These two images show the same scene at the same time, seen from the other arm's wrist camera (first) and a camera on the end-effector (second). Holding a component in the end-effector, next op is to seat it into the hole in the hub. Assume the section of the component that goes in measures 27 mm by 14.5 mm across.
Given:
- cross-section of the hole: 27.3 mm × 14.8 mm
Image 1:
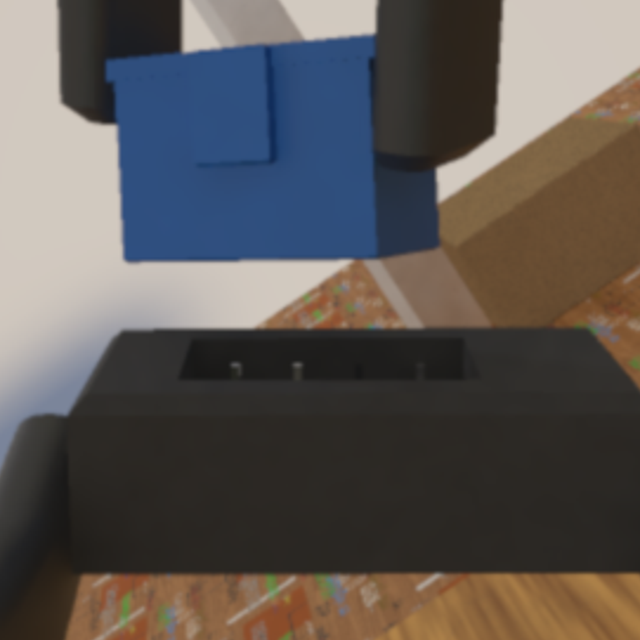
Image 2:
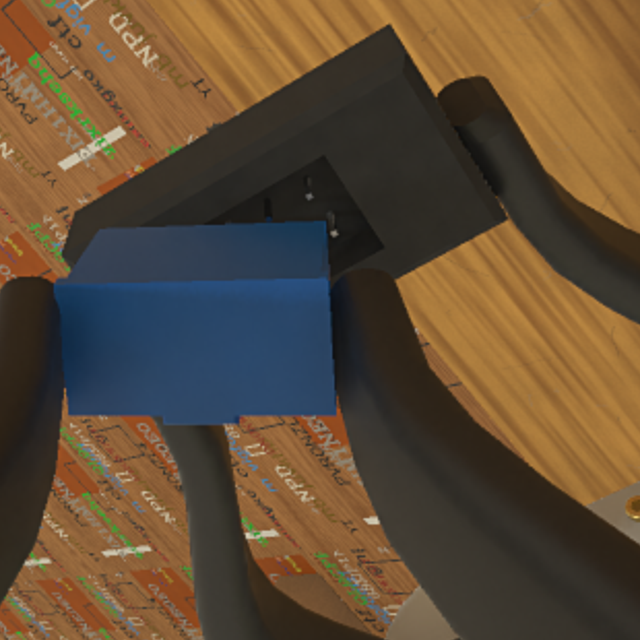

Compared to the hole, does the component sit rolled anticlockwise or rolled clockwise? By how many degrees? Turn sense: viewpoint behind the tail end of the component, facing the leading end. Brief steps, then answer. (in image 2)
Across its leading end, its midline runs from [106, 284] to [329, 279]
Matched to the hole, that would run from [123, 331] to [313, 229]
So it's rolled about 27° clockwise
Answer: Clockwise, 27 degrees
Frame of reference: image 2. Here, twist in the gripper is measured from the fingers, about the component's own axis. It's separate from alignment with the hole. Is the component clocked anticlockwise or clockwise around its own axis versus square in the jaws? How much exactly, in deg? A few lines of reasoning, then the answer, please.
Across its leading end, its midline runs from [106, 284] to [329, 279]
Square in the fingers, that would run from [106, 277] to [330, 286]
So it's rolled about 4° anticlockwise
Answer: Anticlockwise, 4 degrees
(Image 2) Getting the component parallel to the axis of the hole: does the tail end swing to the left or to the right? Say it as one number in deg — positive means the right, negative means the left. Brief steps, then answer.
Leading end at [215, 281]
10 mm back along its center line: [205, 313]
If it were straight, that would be at [214, 322]
The difference has a component of 9.4 px to the left
At about 8.96 px/mm, that's 9.4 / 8.96 = 1.0 mm
Its tail end leans asin(1.0 / 10) = 6° that way, so its leading end points to the right
Answer: +6
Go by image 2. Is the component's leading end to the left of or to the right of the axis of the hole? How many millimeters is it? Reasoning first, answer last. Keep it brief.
Leading end at [215, 281], hole at [261, 254]
Gap along the axis ≈ 9.2 mm
Pushed straight in, it lands at [216, 249]
Its miss has a component of 44.5 px to the left
Scale that way ≈ 7.89 px/mm
Offset = 44.5 / 7.89 = 5.6 mm
Answer: Left, 5.6 mm
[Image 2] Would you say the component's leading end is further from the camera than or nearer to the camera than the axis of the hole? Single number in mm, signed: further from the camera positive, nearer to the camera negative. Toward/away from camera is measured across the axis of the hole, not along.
-0.7
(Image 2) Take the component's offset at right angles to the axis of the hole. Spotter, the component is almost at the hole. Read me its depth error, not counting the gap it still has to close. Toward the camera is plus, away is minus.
+0.7 mm
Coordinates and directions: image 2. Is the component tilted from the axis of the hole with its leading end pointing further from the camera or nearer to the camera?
Further
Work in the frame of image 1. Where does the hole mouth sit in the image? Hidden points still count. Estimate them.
[328, 357]
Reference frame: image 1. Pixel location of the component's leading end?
[281, 256]
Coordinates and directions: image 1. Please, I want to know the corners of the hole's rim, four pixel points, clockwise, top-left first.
[191, 338], [463, 337], [482, 379], [177, 380]
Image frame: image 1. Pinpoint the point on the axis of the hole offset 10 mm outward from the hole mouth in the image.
[327, 254]
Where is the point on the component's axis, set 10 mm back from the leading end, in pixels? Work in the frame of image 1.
[277, 152]
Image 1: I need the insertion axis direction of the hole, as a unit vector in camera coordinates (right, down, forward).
[0.01, 0.99, 0.16]
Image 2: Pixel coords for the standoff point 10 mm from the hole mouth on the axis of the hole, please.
[263, 290]
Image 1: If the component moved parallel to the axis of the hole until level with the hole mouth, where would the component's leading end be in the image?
[282, 348]
